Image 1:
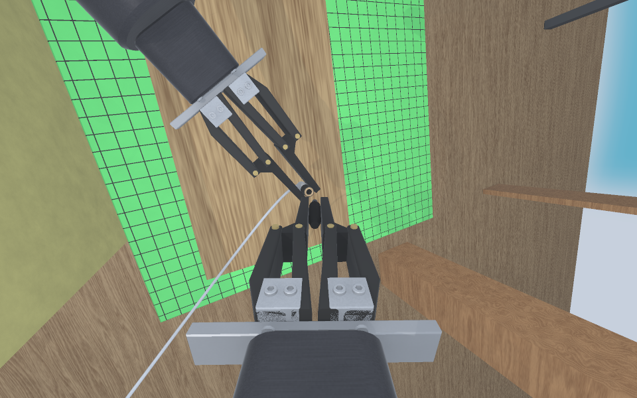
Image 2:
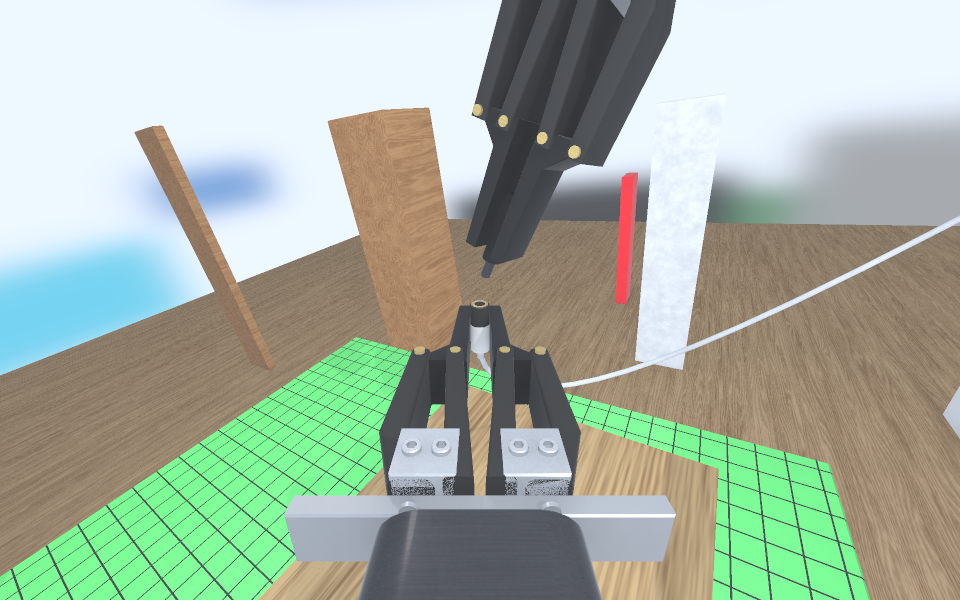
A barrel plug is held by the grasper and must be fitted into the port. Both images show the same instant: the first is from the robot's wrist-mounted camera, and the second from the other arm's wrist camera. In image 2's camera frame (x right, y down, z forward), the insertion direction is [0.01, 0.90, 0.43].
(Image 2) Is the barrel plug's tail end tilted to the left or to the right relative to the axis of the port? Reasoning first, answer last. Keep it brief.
Tip at (484, 276)
10 mm back along its center line: (490, 261)
If it were straight, that would be at (484, 259)
The difference has a component of 6.0 px to the right
At about 1.86 px/mm, that's 6.0 / 1.86 = 3.2 mm
Its tail end leans asin(3.2 / 10) = 19° that way, so its tip points to the left
Final answer: Right
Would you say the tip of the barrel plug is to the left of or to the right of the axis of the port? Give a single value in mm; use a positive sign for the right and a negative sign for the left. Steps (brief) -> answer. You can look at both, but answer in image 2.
Tip at (484, 276), port at (479, 303)
Gap along the axis ≈ 13.7 mm
Pushed straight in, it lands at (485, 299)
Its miss has a component of 5.4 px to the right
Scale that way ≈ 1.79 px/mm
Offset = 5.4 / 1.79 = 3.0 mm
Final answer: +3.0
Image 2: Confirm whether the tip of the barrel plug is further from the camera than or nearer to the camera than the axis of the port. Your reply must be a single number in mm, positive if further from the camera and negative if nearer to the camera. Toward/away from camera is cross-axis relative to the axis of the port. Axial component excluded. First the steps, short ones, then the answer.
Image 2: tip at (484, 276), port at (479, 303)
Image 1: tip at (314, 201), port at (309, 191)
Let g be the gap along the axis, d the offset away from image 2's camera, and s the offset to the right in image 2
s ≈ 3.0 mm
In image 2 it looks 14.9 mm out along the axis: 0.9 g + 0.44 d = 14.9
In image 1 it looks 10.0 mm out along the axis: 0.38 g + 0.91 d - 0.19 s = 10.0
Solving: g = 13.7 mm, d = 5.9 mm
Final answer: +5.9
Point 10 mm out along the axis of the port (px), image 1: (312, 194)
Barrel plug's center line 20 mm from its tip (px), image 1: (314, 210)
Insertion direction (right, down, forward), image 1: [-0.34, -0.25, 0.91]
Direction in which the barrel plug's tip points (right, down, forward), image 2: [-0.31, 0.81, 0.50]
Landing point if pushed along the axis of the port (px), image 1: (310, 198)
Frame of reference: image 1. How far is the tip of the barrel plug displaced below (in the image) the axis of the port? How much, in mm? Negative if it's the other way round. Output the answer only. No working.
+6.5
